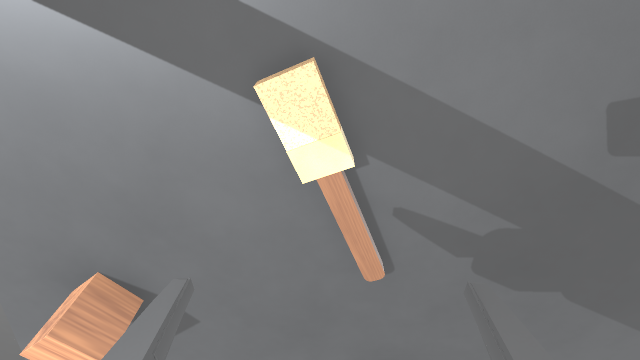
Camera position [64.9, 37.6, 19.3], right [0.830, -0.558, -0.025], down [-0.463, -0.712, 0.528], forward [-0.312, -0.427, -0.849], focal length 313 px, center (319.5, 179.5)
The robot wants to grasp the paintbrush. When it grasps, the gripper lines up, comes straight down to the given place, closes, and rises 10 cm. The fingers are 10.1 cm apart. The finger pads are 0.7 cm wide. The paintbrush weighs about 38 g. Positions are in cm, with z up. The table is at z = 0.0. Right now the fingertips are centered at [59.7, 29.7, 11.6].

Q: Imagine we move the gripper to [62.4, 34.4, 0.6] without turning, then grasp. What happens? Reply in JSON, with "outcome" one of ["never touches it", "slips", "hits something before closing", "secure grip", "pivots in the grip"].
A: {"outcome": "slips"}

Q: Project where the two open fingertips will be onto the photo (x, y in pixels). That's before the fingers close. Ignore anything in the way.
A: [236, 67] and [411, 67]

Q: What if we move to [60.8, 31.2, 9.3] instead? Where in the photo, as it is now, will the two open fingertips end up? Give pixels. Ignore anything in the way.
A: [205, 205] and [457, 207]

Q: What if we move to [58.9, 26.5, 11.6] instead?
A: [234, 332] and [474, 337]
